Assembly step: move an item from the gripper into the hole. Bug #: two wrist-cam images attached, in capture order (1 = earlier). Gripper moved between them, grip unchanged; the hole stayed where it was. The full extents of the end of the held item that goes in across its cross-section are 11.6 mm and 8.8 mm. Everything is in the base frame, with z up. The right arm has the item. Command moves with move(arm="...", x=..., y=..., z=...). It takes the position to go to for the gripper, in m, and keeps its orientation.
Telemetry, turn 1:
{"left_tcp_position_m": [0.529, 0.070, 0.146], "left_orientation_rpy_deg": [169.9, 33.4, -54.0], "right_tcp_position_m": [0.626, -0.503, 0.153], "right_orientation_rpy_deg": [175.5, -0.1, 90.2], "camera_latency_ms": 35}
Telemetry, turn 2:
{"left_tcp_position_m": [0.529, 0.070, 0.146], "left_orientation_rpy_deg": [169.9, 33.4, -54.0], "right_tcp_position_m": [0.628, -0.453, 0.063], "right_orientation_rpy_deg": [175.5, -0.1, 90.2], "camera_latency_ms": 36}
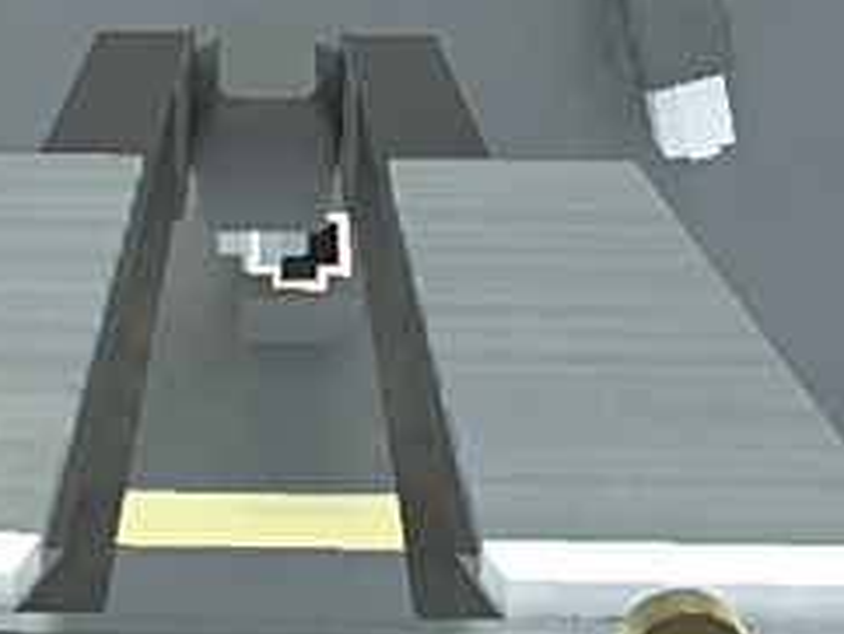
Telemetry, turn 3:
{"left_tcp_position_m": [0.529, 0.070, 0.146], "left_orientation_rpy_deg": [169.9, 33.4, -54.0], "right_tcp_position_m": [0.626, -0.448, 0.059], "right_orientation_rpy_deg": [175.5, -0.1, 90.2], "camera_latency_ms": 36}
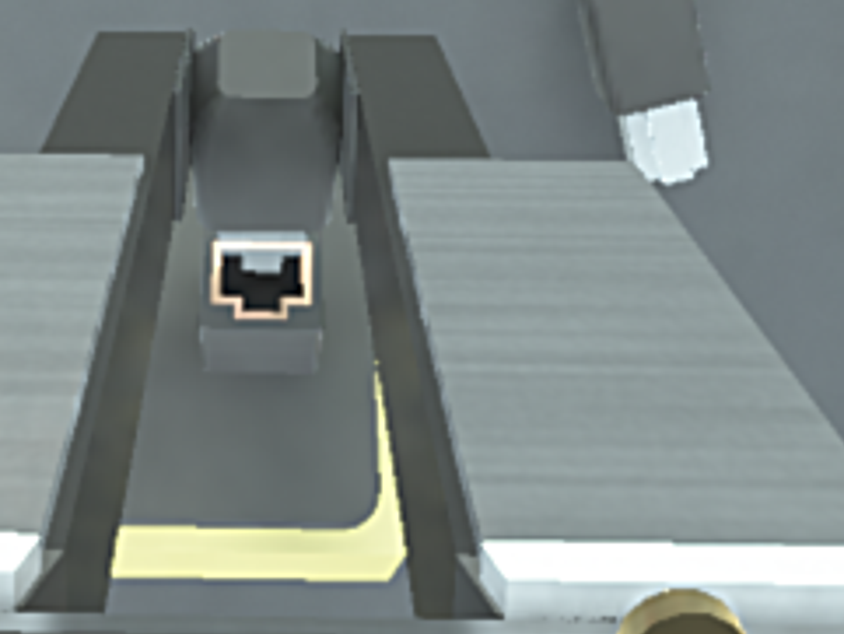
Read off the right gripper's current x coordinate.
0.626
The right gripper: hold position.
move(arm="right", x=0.626, y=-0.448, z=0.059)
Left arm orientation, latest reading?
[169.9, 33.4, -54.0]
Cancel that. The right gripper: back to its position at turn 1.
move(arm="right", x=0.626, y=-0.503, z=0.153)
